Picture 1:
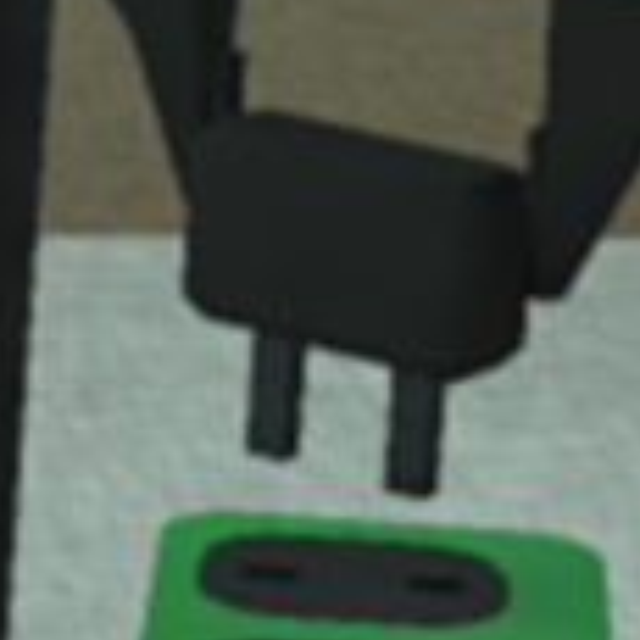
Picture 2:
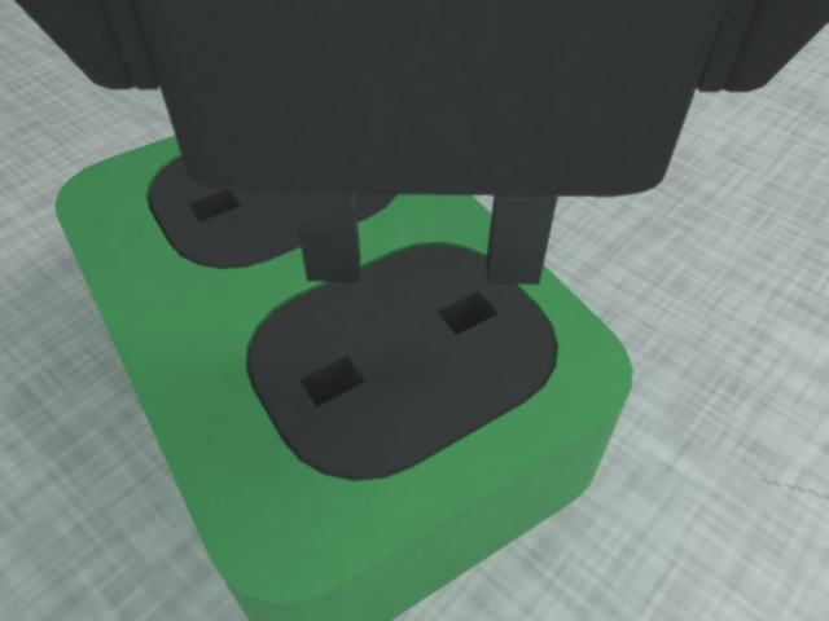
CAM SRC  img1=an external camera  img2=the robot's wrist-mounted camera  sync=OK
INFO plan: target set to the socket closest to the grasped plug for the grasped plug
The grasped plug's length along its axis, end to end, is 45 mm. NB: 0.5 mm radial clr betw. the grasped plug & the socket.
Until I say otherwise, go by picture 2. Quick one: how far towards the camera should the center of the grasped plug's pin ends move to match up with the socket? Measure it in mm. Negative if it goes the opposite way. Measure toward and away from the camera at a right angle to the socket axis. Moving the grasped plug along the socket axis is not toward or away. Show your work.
Picture 2: lower end at [423, 273], socket at [402, 345]
Picture 1: lower end at [340, 475], socket at [353, 579]
Let g be the gap along the axis, d the offset away from picture 2's camera, and s the offset to the right in picture 2
s ≈ 2.8 mm
In picture 2 it looks 8.8 mm out along the axis: 0.6 g + 0.8 d - 0.02 s = 8.8
In picture 1 it looks 13.4 mm out along the axis: 0.94 g - 0.29 d + 0.18 s = 13.4
Solving: g = 13.9 mm, d = 0.6 mm
Final answer: 0.6

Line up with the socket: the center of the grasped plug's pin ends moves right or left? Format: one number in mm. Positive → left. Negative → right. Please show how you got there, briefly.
Lower end at [423, 273], socket at [402, 345]
Gap along the axis ≈ 13.9 mm
Pushed straight in, it lands at [422, 341]
Its miss has a component of 20.3 px right
Scale that way ≈ 7.19 px/mm
Offset = 20.3 / 7.19 = 2.8 mm
Final answer: 2.8

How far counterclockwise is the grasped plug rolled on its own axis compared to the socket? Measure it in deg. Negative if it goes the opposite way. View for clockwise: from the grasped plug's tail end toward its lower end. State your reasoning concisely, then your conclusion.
Across its lower end, its midline runs from [309, 272] to [537, 275]
Matched to the socket, that would run from [321, 321] to [514, 230]
So it's rolled about 33° clockwise
Final answer: -33

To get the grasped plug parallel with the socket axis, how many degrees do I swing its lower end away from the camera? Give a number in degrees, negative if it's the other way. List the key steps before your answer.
If it were straight, the grasped plug would be seen about 43° from end-on
It's seen about 42° from end-on
Its tail end leans 43 - 42 = 1° closer to the camera, so its lower end points farther from the camera
Final answer: -1

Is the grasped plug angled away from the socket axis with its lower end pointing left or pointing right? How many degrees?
0 degrees
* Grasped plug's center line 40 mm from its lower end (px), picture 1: [362, 181]
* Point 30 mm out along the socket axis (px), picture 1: [370, 362]
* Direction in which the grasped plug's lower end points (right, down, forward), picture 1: [-0.10, 0.96, 0.26]
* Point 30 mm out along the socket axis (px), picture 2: [397, 176]
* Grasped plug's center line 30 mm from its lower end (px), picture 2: [426, 52]
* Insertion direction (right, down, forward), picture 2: [0.01, 0.64, 0.77]
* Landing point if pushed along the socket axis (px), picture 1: [332, 575]

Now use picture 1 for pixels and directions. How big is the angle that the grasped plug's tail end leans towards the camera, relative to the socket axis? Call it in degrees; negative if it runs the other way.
-1
